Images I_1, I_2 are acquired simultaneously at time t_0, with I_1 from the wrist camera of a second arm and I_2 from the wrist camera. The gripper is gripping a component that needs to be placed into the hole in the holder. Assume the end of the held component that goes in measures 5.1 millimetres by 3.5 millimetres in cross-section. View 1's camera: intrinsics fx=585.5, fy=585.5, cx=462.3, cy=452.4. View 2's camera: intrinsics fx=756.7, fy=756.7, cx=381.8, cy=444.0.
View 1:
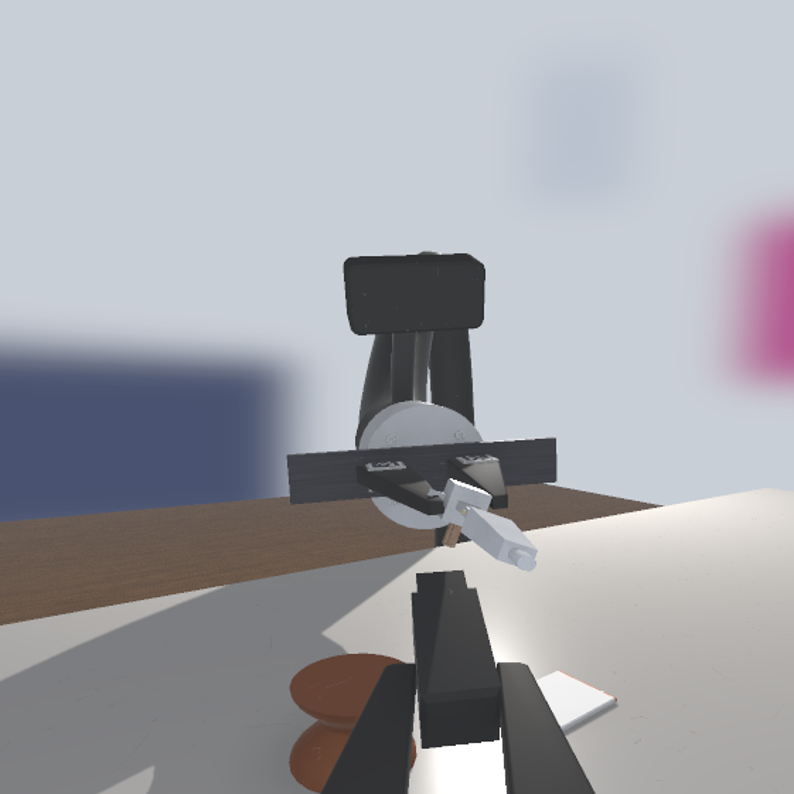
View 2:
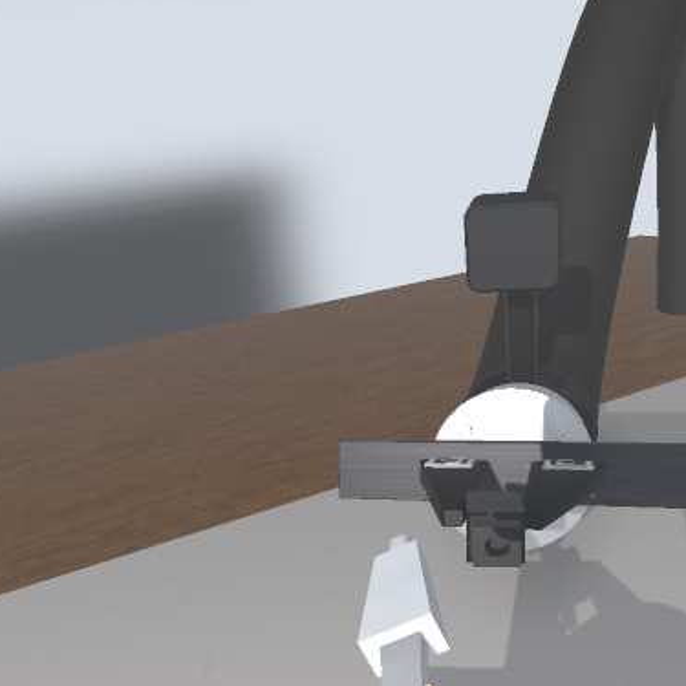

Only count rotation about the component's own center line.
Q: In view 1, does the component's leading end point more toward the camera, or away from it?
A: Toward
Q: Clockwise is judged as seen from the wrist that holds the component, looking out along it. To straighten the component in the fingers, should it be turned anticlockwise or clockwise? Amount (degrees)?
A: 24° clockwise
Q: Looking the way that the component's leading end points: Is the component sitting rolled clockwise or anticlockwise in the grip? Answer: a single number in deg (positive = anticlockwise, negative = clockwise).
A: 24
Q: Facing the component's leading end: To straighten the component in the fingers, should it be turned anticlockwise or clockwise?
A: Anticlockwise
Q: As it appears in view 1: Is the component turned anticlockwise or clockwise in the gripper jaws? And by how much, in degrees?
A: 24° clockwise
